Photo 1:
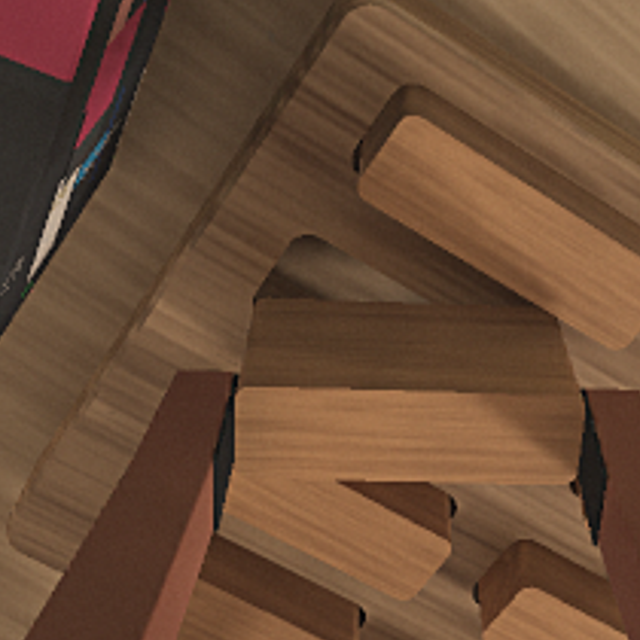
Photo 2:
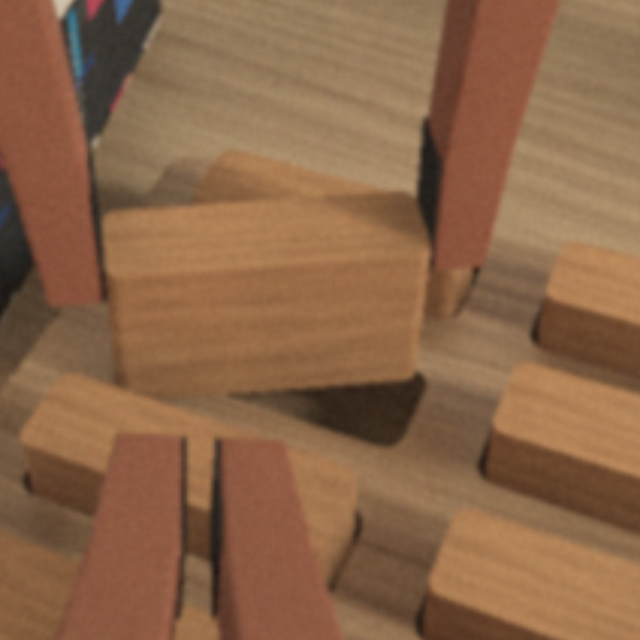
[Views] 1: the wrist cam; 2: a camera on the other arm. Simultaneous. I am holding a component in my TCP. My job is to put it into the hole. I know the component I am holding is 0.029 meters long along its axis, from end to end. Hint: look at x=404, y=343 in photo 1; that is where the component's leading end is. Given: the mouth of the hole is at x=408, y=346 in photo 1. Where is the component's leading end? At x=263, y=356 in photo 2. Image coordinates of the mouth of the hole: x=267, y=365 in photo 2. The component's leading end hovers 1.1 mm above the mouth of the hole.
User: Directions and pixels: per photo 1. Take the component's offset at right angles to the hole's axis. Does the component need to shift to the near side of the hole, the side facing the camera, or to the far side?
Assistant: far
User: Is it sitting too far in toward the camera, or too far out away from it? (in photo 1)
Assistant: Too far in toward the camera
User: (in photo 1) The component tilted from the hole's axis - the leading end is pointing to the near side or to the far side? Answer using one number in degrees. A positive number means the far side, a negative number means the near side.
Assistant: 1
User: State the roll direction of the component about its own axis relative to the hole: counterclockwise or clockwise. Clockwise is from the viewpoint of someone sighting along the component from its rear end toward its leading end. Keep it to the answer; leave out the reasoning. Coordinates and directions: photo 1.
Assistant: counterclockwise
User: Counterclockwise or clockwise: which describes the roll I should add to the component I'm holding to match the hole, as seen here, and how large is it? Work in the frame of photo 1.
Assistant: Clockwise, 30°.
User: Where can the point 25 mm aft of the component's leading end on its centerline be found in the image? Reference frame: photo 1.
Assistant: x=409, y=421
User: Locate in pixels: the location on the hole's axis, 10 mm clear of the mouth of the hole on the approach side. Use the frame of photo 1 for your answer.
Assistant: x=408, y=376
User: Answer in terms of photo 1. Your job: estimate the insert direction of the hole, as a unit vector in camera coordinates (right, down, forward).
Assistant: [-0.02, -0.41, 0.91]
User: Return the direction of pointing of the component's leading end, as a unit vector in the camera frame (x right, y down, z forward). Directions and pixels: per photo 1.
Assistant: [-0.05, -0.39, 0.92]
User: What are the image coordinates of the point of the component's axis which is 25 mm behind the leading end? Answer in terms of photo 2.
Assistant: x=264, y=252
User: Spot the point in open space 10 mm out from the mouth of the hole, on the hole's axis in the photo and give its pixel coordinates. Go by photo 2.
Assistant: x=266, y=326
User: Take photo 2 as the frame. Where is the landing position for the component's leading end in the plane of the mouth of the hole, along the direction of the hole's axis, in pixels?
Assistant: x=263, y=360
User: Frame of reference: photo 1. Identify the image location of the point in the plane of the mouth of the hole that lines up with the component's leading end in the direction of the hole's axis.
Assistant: x=404, y=340
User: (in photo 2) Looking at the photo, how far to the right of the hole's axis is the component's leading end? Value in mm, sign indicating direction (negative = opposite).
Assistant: -1
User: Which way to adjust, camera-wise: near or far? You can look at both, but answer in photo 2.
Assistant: Near.
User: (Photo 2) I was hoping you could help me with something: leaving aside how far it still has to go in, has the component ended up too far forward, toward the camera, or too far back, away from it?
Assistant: back
